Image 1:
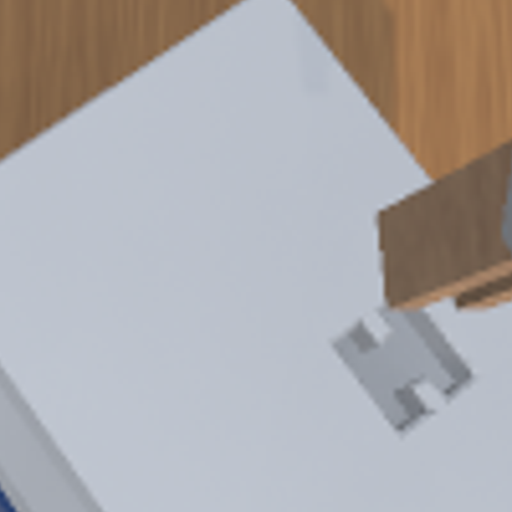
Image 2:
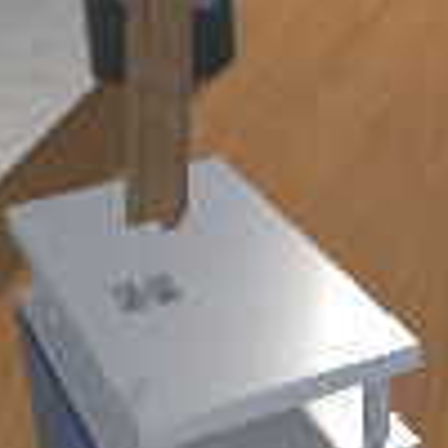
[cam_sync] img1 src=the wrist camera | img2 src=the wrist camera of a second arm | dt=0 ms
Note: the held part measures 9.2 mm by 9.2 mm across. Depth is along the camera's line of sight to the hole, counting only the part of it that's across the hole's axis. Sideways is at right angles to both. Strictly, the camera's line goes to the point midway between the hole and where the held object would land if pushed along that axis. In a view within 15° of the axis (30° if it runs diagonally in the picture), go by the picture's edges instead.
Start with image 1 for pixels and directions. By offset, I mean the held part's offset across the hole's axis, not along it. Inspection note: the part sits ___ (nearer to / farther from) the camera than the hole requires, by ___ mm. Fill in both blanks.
Nearer to, 3 mm

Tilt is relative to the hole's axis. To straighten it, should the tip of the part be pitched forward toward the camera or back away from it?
The tip should be pitched forward toward the camera.

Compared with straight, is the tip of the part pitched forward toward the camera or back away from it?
The tip is pitched back away from the camera.

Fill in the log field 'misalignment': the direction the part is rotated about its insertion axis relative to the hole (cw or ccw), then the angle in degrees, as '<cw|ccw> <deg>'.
cw 33.4

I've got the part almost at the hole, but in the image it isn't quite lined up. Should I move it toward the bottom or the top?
bottom
